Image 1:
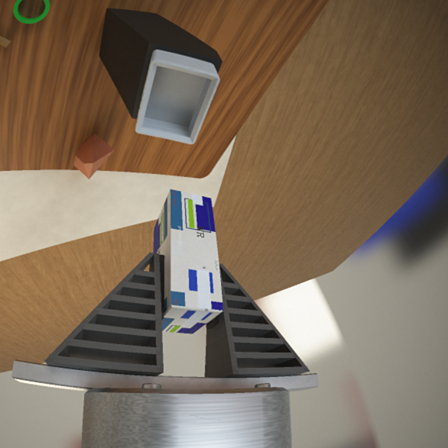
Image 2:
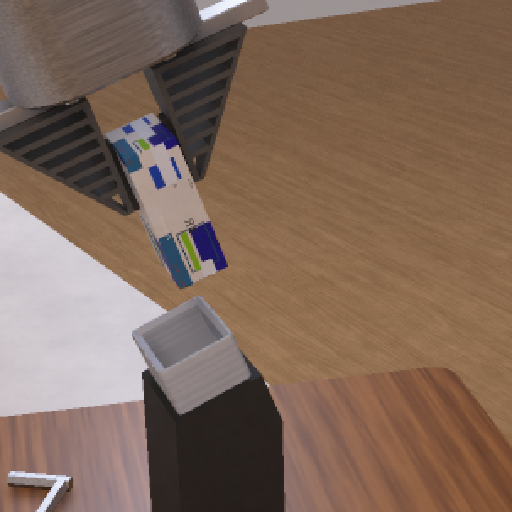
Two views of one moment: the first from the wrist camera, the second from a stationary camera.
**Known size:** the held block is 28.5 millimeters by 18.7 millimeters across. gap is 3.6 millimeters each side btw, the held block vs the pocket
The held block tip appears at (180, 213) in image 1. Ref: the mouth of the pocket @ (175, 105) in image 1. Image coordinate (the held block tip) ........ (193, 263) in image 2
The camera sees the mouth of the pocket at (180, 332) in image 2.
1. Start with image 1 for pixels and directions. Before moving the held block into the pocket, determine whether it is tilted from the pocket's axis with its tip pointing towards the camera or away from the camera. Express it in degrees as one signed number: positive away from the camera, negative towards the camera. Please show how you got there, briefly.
If it were straight, the held block would be seen about 47° from end-on
It's seen about 49° from end-on
Its back end leans 49 - 47 = 2° away from the camera, so its tip points towards the camera
So: -2
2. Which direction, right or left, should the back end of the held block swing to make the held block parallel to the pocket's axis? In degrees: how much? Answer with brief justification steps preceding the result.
Tip at (180, 213)
50 mm back along its center line: (183, 315)
If it were straight, that would be at (181, 313)
The difference has a component of 1.9 px right
At about 2.66 px/mm, that's 1.9 / 2.66 = 0.7 mm
Its back end leans asin(0.7 / 50) = 1° that way, so its tip points left
So: 1 deg left
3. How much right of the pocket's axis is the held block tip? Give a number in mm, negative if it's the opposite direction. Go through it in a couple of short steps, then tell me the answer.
Tip at (180, 213), pocket at (175, 105)
Gap along the axis ≈ 40.4 mm
Pushed straight in, it lands at (179, 161)
Its miss has a component of 2.6 px right
Scale that way ≈ 1.93 px/mm
Offset = 2.6 / 1.93 = 1.3 mm
So: 1.3
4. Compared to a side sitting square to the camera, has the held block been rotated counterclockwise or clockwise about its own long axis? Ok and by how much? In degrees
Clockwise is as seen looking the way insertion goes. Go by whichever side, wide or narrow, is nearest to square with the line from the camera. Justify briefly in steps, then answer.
Across its tip, its midline runs from (162, 209) to (198, 216)
Square to the camera, that would run from (161, 213) to (199, 212)
So it's rolled about 20° clockwise
So: 20 deg clockwise
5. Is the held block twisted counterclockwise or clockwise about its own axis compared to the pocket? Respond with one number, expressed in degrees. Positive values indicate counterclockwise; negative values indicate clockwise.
-2
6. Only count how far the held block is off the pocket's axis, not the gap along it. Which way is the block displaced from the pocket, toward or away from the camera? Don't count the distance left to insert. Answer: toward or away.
away
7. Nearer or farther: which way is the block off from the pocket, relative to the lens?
Farther
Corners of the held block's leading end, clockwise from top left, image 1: (171, 189), (209, 197), (188, 233), (155, 227)
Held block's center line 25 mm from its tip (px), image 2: (168, 204)
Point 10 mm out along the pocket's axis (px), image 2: (170, 312)
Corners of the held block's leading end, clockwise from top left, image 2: (160, 260), (204, 239), (227, 267), (181, 289)
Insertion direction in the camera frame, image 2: [0.34, 0.80, 0.49]
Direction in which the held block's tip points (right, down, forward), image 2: [0.31, 0.80, 0.51]
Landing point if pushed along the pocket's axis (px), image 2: (234, 352)
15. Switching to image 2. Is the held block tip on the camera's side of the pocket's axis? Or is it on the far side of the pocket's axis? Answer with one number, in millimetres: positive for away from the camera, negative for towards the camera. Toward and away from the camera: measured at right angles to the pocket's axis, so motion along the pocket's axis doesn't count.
-32.1
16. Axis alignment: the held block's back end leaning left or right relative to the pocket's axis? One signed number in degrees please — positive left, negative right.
-1
